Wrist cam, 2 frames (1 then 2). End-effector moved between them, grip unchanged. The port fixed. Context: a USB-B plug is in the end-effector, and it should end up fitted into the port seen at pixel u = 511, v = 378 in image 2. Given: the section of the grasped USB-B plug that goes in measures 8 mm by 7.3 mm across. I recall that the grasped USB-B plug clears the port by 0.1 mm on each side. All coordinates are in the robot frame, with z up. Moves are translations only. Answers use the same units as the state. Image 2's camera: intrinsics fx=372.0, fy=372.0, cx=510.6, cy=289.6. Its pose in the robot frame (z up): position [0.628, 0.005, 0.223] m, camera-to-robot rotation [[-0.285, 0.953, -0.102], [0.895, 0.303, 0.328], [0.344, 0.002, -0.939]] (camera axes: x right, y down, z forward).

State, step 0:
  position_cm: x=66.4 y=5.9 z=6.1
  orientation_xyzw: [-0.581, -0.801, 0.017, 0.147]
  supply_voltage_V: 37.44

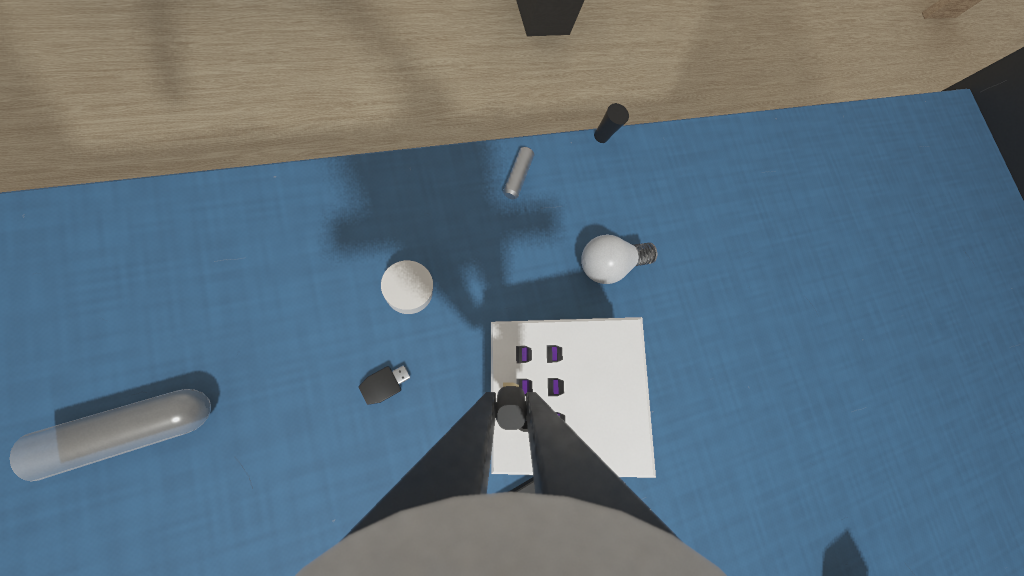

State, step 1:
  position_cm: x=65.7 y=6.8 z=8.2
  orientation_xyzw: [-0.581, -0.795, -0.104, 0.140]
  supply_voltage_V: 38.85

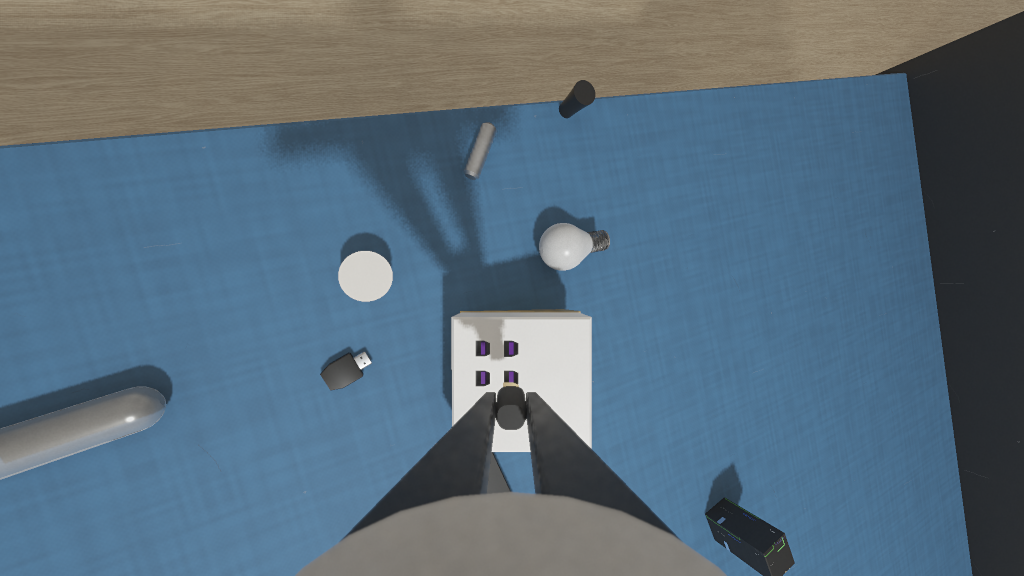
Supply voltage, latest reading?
38.85 V

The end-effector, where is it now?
x=65.7 y=6.8 z=8.2

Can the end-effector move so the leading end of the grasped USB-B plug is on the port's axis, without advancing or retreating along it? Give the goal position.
x=65.6 y=6.8 z=8.2

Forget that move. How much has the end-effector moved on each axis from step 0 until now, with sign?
x=-0.7 y=0.9 z=2.1
